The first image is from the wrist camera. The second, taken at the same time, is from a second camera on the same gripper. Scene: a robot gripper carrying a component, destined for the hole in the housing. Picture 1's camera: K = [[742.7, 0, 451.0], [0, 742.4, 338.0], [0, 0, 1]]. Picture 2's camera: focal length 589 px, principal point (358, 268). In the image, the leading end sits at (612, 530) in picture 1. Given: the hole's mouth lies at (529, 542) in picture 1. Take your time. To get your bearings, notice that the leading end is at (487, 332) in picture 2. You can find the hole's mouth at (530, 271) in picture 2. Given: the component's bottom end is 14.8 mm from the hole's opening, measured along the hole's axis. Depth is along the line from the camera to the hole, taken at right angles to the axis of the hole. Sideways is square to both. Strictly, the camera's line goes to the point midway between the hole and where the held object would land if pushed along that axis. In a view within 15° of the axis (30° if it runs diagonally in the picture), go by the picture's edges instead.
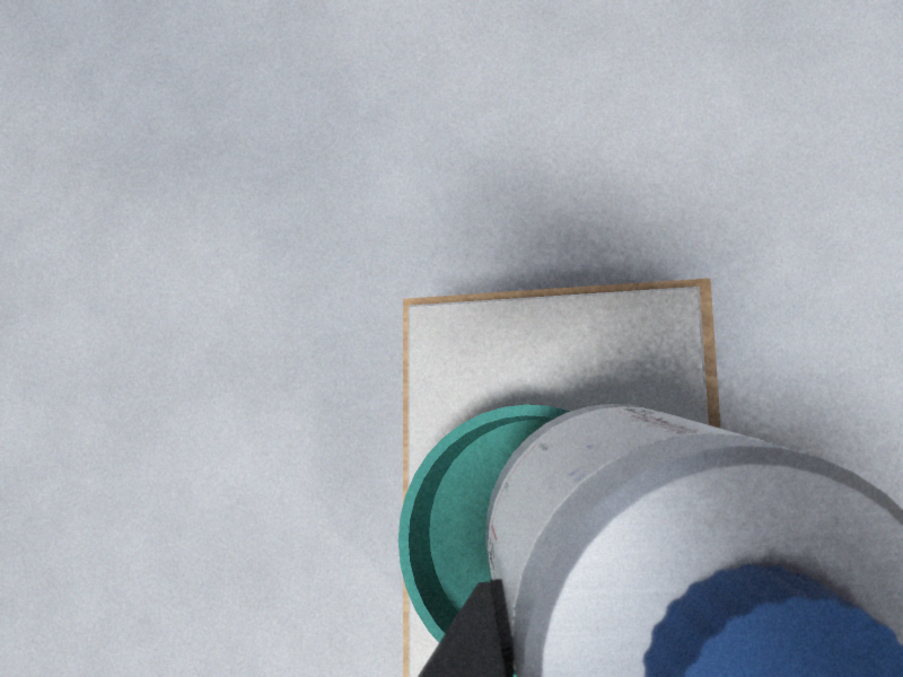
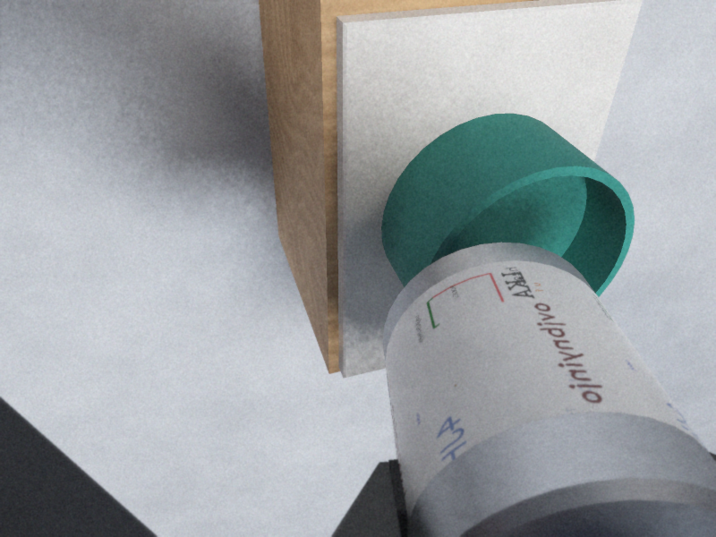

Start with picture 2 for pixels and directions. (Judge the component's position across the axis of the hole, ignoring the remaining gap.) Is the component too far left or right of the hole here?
left
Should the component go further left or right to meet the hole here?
right
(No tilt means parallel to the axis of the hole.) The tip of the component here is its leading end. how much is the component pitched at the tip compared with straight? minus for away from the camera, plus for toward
-16°
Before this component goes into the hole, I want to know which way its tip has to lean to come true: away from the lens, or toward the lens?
Toward the lens
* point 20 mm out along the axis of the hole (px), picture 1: (515, 552)
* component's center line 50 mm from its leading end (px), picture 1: (690, 611)
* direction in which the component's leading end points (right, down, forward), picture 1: [-0.02, 0.01, 1.00]
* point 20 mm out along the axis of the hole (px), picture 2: (569, 317)
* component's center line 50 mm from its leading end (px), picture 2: (547, 487)
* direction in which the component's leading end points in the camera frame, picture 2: [-0.04, -0.51, 0.86]
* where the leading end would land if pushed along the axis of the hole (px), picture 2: (463, 296)
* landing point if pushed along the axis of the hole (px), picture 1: (614, 524)
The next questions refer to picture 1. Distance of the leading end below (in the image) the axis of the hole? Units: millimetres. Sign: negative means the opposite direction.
-4.7
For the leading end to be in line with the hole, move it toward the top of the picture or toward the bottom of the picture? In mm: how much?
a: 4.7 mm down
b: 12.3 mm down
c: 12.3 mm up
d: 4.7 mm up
a
